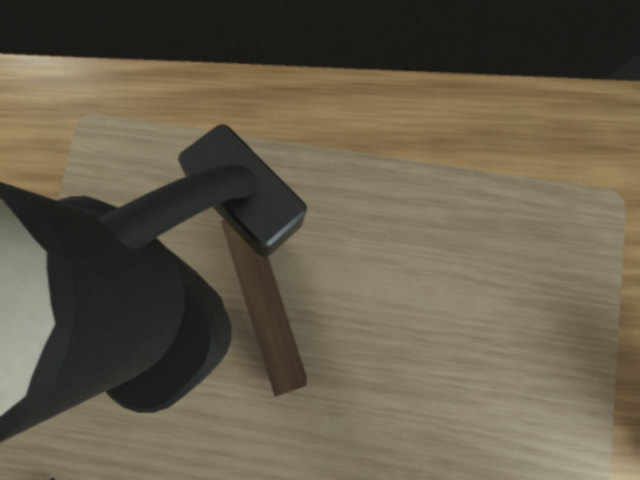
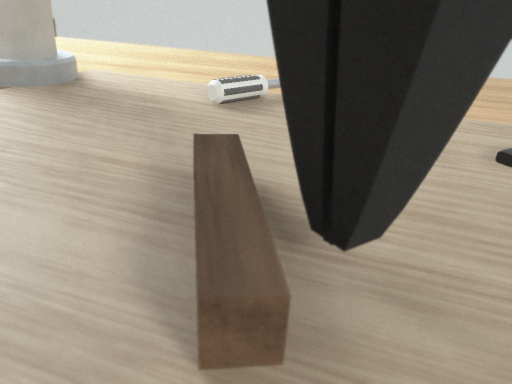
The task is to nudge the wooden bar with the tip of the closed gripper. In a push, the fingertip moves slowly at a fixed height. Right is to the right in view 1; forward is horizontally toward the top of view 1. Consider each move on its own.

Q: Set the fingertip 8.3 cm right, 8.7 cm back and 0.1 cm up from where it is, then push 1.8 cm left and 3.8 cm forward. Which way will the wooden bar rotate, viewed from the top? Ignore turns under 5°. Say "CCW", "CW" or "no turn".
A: no turn

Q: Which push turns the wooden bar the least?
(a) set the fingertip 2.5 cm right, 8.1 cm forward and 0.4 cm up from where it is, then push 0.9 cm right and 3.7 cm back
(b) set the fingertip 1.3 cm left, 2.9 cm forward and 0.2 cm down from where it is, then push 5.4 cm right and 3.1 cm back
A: (a)

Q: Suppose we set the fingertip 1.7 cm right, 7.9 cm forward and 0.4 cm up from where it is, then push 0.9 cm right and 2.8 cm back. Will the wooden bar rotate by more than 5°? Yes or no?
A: No

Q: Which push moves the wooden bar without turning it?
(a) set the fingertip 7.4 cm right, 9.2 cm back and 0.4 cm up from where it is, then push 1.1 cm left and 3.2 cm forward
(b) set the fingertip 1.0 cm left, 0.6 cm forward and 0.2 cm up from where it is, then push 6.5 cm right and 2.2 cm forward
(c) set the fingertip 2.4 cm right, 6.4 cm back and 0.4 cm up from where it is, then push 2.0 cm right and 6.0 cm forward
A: (a)

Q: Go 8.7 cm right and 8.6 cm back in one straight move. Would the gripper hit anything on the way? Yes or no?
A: Yes

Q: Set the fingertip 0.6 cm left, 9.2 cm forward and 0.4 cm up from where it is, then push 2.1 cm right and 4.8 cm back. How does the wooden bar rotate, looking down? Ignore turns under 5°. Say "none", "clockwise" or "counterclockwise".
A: none
